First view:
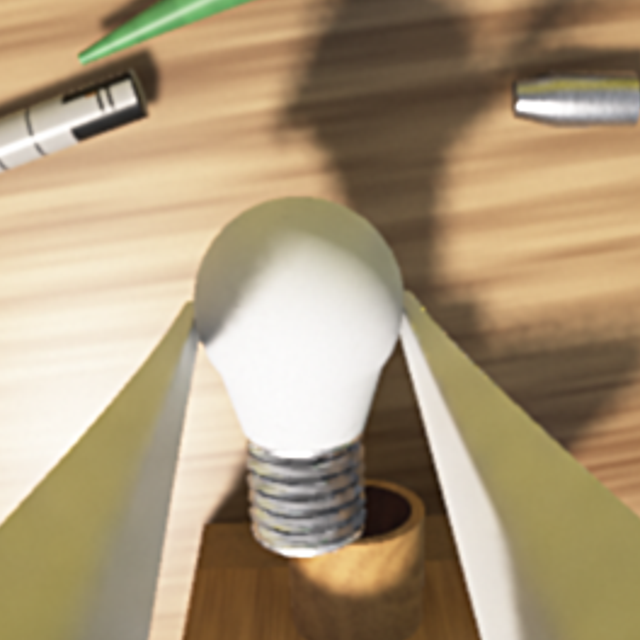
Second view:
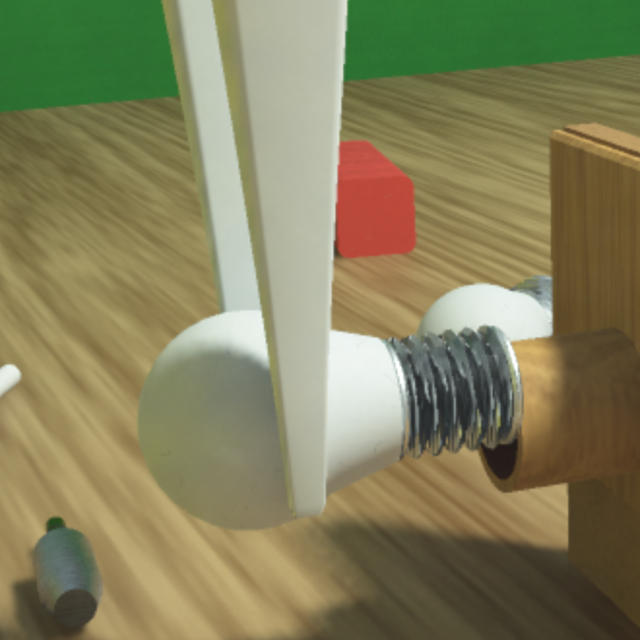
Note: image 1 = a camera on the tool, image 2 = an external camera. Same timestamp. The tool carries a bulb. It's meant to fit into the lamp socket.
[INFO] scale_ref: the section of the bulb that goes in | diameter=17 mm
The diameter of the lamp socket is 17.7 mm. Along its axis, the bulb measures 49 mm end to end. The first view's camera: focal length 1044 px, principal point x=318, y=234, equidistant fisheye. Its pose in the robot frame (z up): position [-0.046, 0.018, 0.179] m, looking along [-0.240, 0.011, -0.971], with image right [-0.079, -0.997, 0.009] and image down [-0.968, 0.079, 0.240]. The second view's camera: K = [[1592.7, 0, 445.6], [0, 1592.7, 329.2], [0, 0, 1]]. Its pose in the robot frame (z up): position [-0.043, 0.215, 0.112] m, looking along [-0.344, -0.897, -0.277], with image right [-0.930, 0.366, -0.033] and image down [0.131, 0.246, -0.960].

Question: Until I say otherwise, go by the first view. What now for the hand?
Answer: Move the bulb 7.0 mm right and 7.4 mm away from the camera. Then guide it straight in.
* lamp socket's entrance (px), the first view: x=355, y=510
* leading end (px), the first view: x=308, y=528
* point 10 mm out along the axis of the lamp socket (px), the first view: x=353, y=452
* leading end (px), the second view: x=502, y=384
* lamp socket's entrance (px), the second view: x=494, y=418
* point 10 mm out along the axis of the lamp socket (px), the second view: x=428, y=428
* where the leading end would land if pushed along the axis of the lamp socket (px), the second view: x=511, y=383
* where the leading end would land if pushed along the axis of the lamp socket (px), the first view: x=309, y=536

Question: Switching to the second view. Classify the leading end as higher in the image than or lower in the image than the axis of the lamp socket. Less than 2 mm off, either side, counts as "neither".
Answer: higher
